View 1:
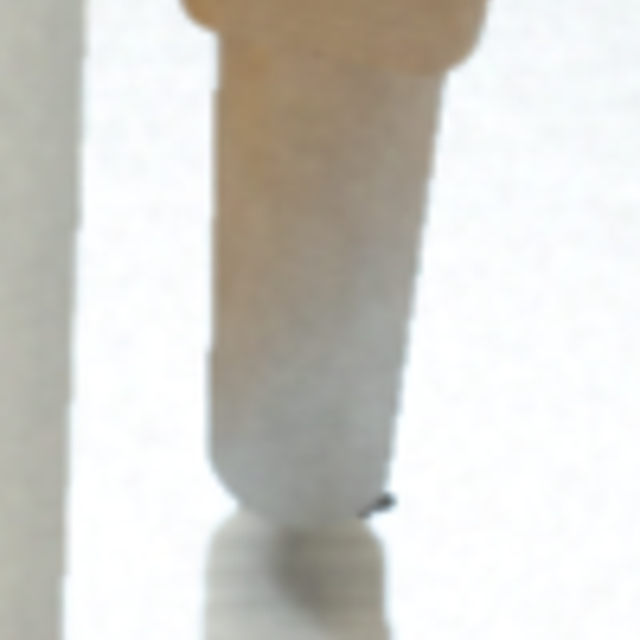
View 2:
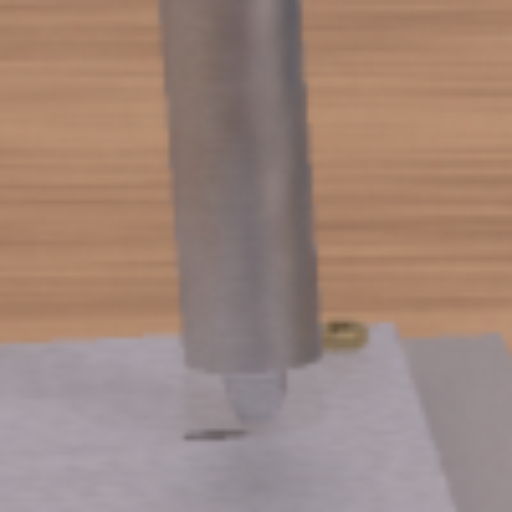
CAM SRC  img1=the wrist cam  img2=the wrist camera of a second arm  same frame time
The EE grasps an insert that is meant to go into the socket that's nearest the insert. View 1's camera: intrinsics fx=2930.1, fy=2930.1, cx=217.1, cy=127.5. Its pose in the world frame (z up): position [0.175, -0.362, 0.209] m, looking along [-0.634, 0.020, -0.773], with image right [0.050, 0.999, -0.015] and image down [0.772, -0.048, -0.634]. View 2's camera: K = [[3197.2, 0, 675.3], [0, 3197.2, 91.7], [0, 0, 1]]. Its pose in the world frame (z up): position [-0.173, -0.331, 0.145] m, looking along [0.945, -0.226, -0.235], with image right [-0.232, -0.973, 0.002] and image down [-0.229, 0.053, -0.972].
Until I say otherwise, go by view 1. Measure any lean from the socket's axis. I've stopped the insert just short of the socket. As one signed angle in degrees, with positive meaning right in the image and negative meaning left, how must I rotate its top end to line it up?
-2°
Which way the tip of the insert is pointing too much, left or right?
It points too much to the left.
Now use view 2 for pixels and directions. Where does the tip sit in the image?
(257, 421)
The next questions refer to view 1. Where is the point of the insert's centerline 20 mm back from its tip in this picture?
(309, 326)
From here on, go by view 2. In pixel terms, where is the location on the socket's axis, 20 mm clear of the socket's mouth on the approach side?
(206, 201)
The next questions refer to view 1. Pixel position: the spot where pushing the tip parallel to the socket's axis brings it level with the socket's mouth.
(295, 504)
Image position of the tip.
(295, 496)
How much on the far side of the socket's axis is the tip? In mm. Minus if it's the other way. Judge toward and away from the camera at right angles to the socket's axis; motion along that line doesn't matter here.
-0.3
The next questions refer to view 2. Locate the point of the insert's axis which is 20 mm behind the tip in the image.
(242, 183)
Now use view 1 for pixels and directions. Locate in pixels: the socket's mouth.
(353, 501)
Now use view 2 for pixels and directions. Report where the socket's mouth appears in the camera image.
(214, 435)
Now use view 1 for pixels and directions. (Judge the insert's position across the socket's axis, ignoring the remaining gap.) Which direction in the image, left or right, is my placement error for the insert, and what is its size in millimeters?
Left, 3.5 mm
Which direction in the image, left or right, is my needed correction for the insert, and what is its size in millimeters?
Right, 3.5 mm
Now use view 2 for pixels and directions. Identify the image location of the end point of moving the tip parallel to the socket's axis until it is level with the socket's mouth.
(258, 431)
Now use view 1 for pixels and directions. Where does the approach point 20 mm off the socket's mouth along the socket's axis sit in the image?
(361, 310)
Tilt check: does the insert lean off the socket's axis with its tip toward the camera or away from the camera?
away
